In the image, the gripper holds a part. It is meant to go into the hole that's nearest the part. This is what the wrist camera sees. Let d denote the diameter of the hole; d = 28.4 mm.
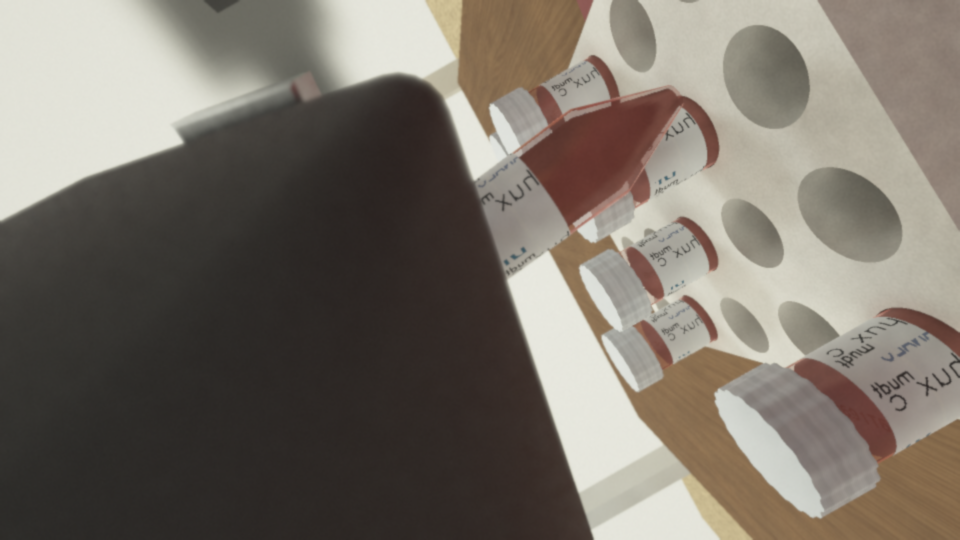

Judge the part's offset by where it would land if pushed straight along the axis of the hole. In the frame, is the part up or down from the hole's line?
It's up from the line in the frame.

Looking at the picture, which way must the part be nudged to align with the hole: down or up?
Down

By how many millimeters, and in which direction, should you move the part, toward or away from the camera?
1.7 mm toward the camera

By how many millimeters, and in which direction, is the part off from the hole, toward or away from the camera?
1.7 mm away from the camera

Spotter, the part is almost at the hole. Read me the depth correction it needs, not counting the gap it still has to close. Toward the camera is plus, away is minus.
+1.7 mm

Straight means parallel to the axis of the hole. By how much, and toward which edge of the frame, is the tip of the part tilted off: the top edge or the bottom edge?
7° toward the top edge

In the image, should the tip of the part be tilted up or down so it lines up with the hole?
down

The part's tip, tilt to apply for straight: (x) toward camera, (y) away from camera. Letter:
y

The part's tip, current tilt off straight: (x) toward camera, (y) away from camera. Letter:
x
